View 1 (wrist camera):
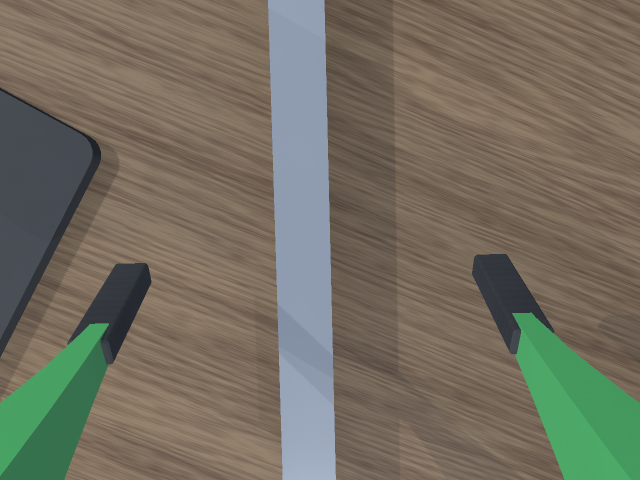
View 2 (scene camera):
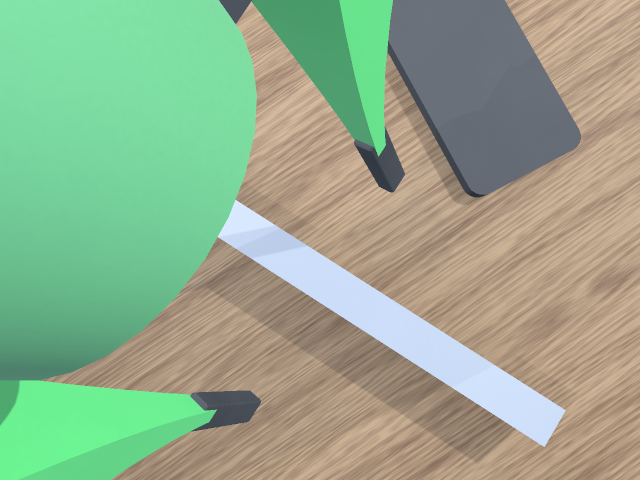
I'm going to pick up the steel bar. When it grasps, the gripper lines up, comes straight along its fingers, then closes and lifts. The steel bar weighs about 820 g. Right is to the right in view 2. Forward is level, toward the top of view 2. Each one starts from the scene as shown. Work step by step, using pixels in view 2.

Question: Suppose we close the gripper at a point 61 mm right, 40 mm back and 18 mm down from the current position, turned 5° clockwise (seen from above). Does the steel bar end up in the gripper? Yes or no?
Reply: Open fingertips: [397, 474] and [527, 295]
Their height above the table: 40 mm
Way in: clear.
Between the pads: nothing. They close 14 mm short of it.
Answer: No

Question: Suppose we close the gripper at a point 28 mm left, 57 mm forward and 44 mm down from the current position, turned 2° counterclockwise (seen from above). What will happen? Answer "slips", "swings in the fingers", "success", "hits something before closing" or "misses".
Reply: Open fingertips: [217, 255] and [313, 95]
Their height above the table: 15 mm
Way in: clear.
The fingers overlap it by 14 mm from their tips.
Width at the pads: 21 mm
Once gripped, the pads press on it about 10° from head-on.
Weight: about 820 g
Center of mass: [360, 303]
That's more twist than the pads can resist.
Answer: swings in the fingers

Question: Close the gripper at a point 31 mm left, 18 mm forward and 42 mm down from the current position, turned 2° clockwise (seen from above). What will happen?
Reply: Open fingertips: [201, 329] and [313, 172]
Their height above the table: 16 mm
Way in: clear.
The fingers overlap it by 12 mm from their tips.
Width at the pads: 19 mm
Once gripped, the pads press on it about 5° from head-on.
Weight: about 820 g
Center of mass: [360, 303]
That's more twist than the pads can resist.
Answer: It swings in the fingers, since they grip too far from its center of mass.

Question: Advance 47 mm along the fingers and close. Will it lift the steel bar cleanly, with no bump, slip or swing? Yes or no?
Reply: Open fingertips: [303, 392] and [406, 227]
Their height above the table: 16 mm
Way in: clear.
The fingers overlap it by 13 mm from their tips.
Width at the pads: 19 mm
Once gripped, the pads press on it head-on.
Weight: about 820 g
Center of mass: [360, 303]
The pads can hold that.
Answer: Yes
